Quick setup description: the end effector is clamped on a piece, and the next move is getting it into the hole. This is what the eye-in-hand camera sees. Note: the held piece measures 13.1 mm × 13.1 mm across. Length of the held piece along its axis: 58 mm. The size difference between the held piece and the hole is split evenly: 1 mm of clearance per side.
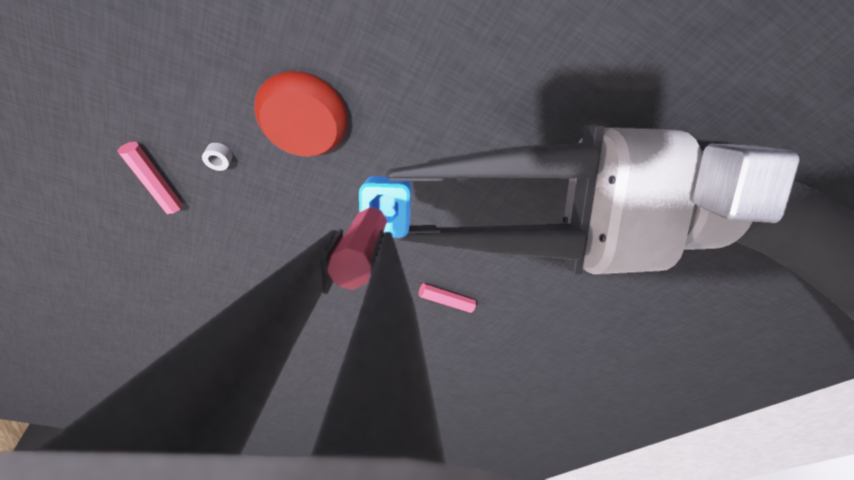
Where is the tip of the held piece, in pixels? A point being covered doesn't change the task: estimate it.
(371, 222)
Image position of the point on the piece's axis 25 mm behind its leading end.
(364, 238)
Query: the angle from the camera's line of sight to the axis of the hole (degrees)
14
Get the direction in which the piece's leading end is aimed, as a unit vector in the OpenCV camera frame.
[0.00, -0.30, 0.96]
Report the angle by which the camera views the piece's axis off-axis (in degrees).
16
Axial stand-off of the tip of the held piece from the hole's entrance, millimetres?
Can't tell exactly from nearly end-on: roughly 20 to 43 mm. A side view would help.
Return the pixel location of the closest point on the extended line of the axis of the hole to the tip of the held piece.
(377, 224)
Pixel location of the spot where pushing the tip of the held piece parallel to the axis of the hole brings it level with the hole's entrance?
(378, 207)
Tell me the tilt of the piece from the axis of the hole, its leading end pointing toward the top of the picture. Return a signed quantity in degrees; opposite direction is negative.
0
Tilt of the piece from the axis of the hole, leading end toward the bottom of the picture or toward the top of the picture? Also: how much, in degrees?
0°
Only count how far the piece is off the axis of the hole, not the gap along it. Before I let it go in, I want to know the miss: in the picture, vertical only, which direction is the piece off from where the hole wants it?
Up
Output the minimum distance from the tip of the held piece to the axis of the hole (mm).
3
